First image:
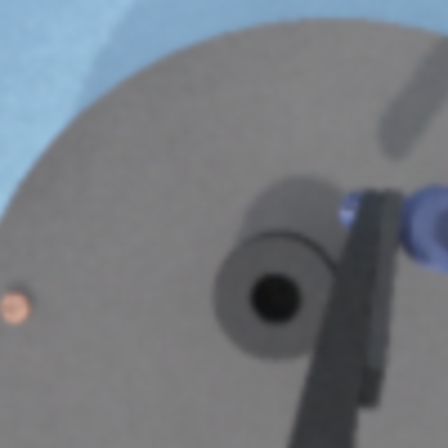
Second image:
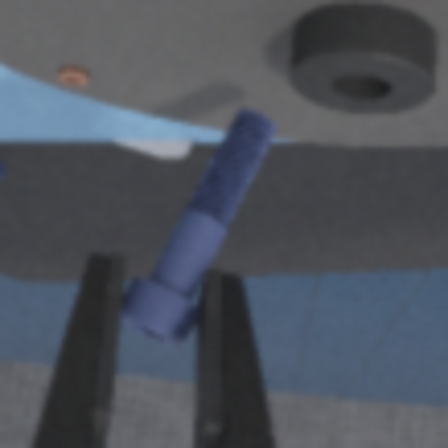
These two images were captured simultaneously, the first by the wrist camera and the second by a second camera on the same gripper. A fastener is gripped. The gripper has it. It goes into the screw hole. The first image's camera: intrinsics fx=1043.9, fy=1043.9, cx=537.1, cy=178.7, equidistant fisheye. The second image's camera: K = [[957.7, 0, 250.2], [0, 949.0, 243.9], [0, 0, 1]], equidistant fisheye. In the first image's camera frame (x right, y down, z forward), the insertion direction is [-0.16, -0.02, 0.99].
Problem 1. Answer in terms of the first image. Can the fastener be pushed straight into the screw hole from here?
Not yet. Swing the fastener's tail end 19° left, pivoting on its leading end. Move the fastener 0.0117 m left and 0.0118 m down in the image. Then slide it straight in.
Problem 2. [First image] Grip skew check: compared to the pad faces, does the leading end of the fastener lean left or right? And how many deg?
Left, 19°
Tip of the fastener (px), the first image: (360, 211)
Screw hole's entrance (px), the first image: (275, 298)
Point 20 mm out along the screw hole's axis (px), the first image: (260, 322)
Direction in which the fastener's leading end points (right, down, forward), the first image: [-0.48, -0.04, 0.88]
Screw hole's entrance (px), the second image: (361, 87)
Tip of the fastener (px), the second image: (257, 120)
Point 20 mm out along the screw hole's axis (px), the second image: (348, 250)
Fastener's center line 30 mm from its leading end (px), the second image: (150, 326)
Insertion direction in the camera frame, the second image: [0.11, -0.96, 0.25]
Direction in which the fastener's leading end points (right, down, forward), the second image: [0.43, -0.87, 0.25]
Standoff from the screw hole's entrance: 0.0010 m
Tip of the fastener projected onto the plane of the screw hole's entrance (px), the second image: (258, 113)
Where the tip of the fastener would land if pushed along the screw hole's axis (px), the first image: (360, 210)
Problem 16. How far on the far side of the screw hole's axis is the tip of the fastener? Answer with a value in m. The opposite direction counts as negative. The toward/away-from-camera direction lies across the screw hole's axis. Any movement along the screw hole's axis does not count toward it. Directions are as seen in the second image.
+0.0111
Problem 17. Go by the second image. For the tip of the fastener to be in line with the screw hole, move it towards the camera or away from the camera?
Towards
